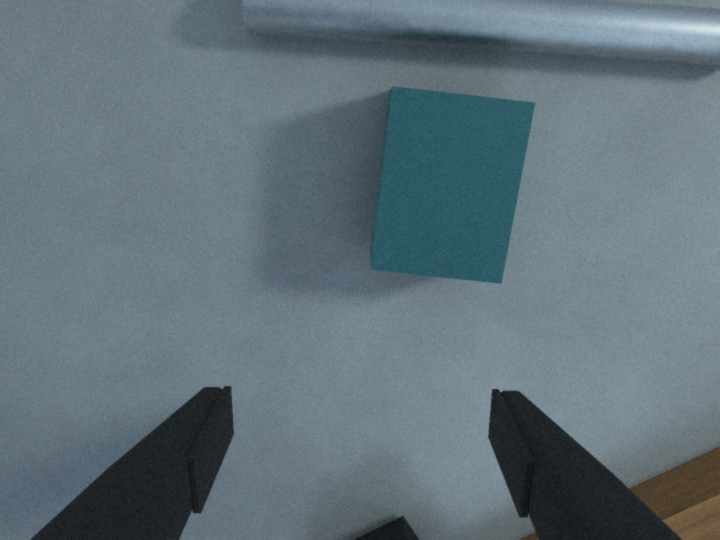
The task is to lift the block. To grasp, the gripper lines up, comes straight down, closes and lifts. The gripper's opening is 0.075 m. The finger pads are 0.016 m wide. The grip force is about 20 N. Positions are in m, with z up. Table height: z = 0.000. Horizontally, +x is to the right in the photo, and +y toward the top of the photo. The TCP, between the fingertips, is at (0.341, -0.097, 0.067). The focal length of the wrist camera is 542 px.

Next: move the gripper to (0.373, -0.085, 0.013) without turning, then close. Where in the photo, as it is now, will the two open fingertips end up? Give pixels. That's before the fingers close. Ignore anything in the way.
(347, 309) and (543, 311)

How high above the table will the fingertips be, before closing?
0.013 m

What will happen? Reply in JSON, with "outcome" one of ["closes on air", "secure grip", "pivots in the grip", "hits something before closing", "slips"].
{"outcome": "closes on air"}

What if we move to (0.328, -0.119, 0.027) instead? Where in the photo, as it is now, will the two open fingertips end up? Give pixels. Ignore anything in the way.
(227, 406) and (426, 408)

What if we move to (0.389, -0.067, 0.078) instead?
(401, 327) and (692, 330)
